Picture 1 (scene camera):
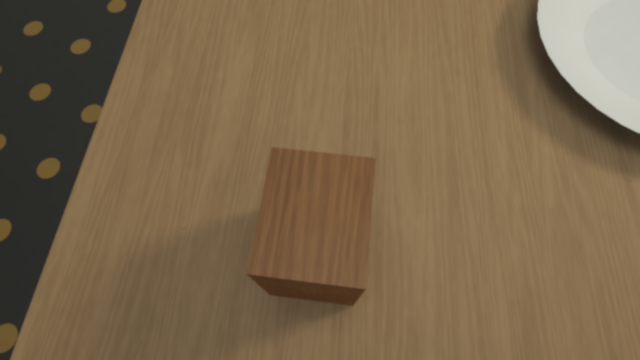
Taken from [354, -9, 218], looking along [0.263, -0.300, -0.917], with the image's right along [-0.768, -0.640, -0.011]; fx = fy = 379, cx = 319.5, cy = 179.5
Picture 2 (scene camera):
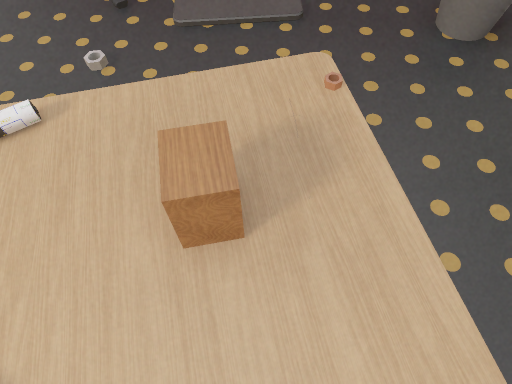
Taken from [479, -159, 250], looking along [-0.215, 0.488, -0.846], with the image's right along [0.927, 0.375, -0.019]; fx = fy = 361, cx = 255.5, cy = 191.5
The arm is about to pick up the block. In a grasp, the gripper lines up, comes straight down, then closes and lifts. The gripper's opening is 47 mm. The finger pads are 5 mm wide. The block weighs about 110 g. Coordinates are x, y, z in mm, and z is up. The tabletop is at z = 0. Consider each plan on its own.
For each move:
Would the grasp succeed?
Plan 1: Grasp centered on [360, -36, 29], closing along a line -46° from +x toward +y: No.
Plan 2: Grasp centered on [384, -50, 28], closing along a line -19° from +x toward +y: No.
